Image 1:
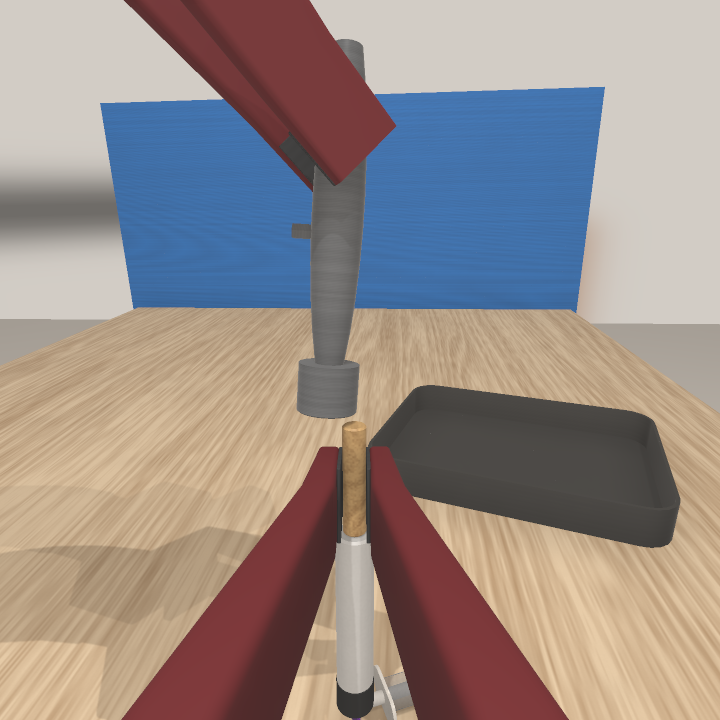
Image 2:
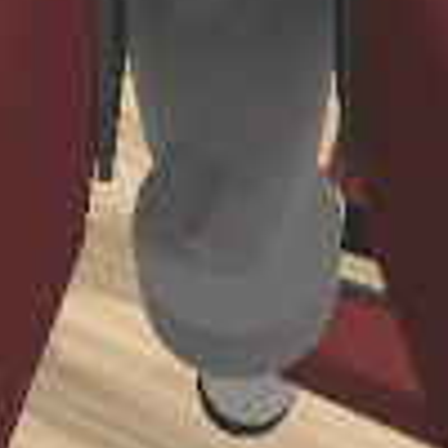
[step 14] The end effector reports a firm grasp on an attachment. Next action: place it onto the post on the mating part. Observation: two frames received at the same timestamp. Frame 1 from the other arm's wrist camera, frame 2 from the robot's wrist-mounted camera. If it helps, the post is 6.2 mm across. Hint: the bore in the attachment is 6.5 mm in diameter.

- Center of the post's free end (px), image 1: (354, 424)
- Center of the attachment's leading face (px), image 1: (326, 410)
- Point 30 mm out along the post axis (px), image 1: (353, 304)
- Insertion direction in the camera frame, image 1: [0.00, 0.97, 0.25]
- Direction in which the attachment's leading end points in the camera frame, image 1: [-0.07, 0.98, 0.16]
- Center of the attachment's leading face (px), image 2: (238, 275)
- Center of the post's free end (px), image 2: (306, 208)
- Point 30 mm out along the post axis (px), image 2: (341, 106)
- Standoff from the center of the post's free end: 0.25 cm
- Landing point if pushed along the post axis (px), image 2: (236, 282)
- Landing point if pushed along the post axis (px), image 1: (326, 419)

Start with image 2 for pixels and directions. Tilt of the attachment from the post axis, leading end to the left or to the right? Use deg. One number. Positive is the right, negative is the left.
4

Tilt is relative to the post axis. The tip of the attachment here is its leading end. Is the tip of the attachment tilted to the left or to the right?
The tip is tilted to the right.

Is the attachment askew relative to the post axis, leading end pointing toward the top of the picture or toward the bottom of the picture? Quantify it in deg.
5° down

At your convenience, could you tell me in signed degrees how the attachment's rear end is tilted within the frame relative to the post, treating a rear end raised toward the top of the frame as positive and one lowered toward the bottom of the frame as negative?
+5°

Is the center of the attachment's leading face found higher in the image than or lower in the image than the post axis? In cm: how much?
0.56 cm lower

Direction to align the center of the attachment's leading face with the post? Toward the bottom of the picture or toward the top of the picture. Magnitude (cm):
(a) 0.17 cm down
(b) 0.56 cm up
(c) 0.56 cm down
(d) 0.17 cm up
b

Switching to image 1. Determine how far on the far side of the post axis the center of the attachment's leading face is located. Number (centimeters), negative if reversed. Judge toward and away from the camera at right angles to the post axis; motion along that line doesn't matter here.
0.38

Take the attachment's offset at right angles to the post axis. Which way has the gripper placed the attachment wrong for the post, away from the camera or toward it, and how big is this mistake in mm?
Away from the camera, 3.8 mm.
